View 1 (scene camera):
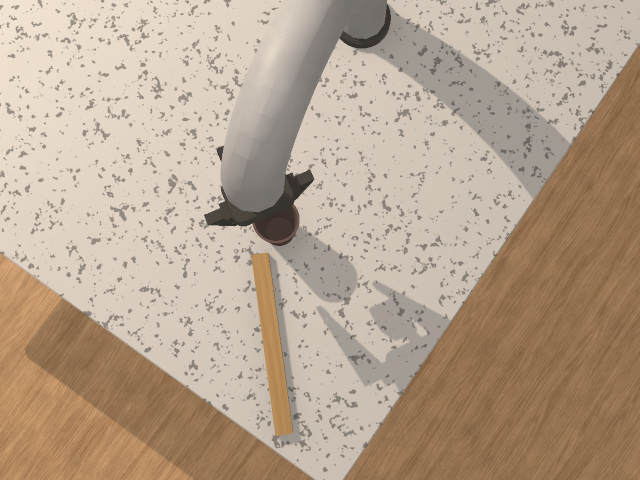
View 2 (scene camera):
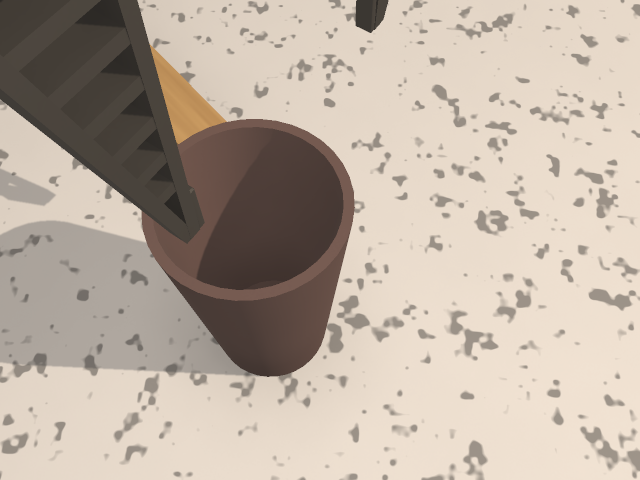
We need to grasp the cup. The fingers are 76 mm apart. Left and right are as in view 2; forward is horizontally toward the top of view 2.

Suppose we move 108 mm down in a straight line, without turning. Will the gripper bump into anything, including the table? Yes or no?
Yes
